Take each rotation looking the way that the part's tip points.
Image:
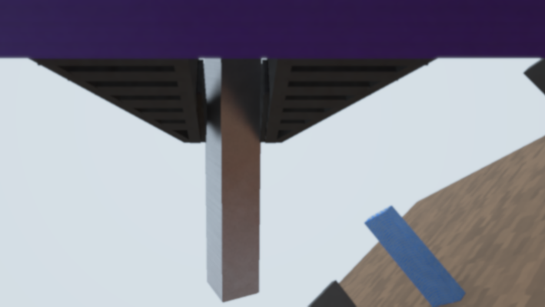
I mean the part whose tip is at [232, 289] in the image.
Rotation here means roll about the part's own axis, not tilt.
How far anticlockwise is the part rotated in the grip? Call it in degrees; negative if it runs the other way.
25
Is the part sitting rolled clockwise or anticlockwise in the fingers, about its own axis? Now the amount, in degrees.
25 deg anticlockwise
